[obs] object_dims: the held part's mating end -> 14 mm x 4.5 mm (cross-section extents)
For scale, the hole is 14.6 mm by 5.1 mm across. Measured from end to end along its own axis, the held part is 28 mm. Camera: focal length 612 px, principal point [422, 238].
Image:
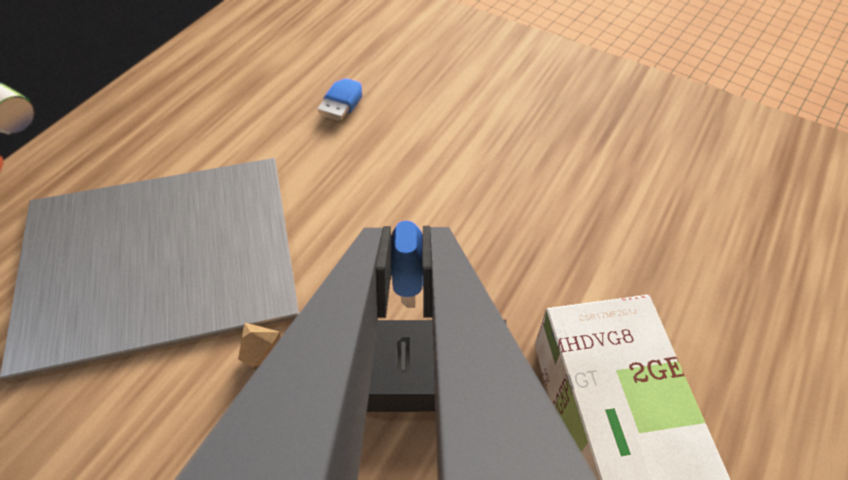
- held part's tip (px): [408, 289]
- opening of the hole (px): [403, 354]
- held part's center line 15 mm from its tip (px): [407, 262]
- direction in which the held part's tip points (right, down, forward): [0.00, 0.60, 0.80]
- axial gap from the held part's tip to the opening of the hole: 4.49 cm
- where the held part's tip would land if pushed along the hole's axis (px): [409, 353]

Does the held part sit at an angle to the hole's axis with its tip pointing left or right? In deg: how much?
right, 1 degree
